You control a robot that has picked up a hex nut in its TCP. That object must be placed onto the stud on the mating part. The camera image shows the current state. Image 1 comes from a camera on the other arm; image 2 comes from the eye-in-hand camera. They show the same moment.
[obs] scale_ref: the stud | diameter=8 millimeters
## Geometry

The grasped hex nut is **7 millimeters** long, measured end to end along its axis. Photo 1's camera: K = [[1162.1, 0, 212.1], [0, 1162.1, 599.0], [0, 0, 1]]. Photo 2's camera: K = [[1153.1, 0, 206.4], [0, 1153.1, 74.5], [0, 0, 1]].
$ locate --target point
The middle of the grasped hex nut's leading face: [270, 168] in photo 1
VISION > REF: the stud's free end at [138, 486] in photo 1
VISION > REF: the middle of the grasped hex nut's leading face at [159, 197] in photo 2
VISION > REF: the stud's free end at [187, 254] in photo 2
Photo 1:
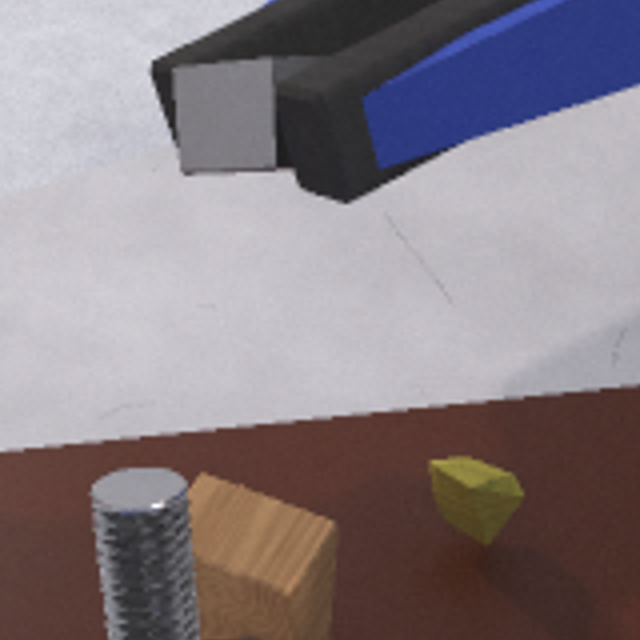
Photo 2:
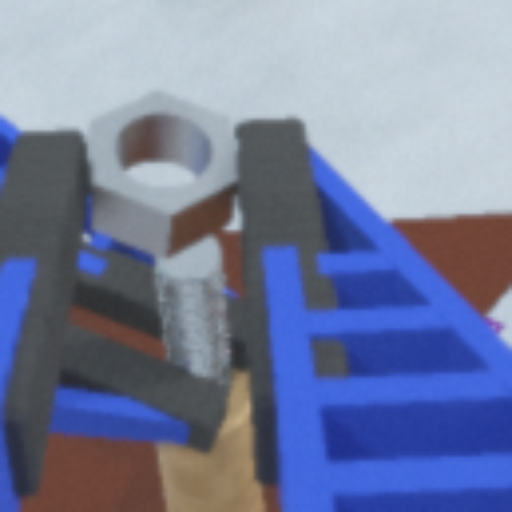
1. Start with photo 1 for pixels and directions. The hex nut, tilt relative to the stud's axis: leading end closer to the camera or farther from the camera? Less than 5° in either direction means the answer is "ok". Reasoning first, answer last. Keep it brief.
If it were straight, the hex nut would be seen about 79° from end-on
It's seen about 88° from end-on
Its back end leans 88 - 79 = 9° farther from the camera, so its leading end points closer to the camera
Answer: closer
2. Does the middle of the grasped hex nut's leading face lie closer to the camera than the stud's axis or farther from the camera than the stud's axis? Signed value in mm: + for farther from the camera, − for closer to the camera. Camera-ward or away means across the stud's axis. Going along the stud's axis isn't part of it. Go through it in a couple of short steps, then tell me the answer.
Photo 1: leading end at [270, 168], stud at [138, 486]
Photo 2: leading end at [159, 197], stud at [187, 254]
Let g be the gap along the axis, d the offset away from photo 1's camera, and s the offset to the right in photo 1
s ≈ 11.4 mm
In photo 1 it looks 21.7 mm out along the axis: 0.9 g + 0.43 d - 0.03 s = 21.7
In photo 2 it looks -2.0 mm across the axis (right is positive): 0.88 d - 0.47 s = -2.0
Solving: g = 22.7 mm, d = 3.8 mm
Answer: 3.8
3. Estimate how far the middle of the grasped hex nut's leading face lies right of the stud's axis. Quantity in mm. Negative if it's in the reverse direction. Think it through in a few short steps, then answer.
Leading end at [270, 168], stud at [138, 486]
Gap along the axis ≈ 22.6 mm
Pushed straight on, it lands at [279, 456]
Its miss has a component of 142.3 px right
Scale that way ≈ 12.45 px/mm
Offset = 142.3 / 12.45 = 11.4 mm
Answer: 11.4
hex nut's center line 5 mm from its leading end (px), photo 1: [267, 92]
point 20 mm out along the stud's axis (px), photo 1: [112, 228]
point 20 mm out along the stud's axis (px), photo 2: [173, 127]
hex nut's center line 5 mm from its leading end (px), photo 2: [162, 162]
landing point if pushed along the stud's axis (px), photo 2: [177, 342]
